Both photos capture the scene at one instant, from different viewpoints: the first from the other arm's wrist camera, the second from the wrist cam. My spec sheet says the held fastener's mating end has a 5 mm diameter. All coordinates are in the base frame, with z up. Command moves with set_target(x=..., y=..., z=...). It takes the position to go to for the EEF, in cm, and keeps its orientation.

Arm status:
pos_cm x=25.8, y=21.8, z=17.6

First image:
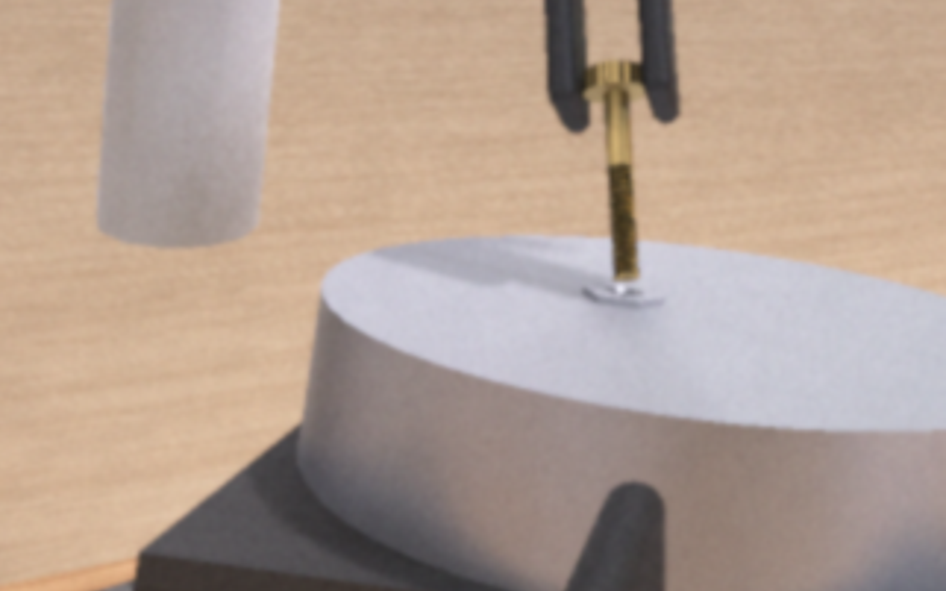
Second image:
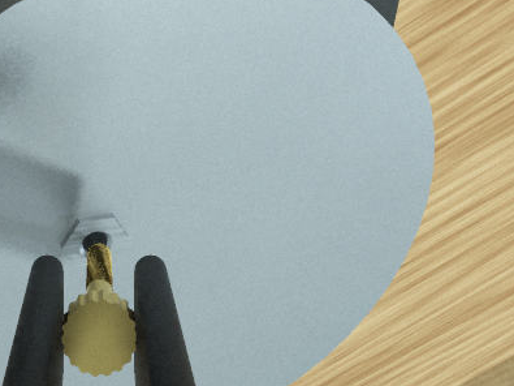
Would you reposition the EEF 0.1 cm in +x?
set_target(x=25.9, y=21.8, z=17.6)
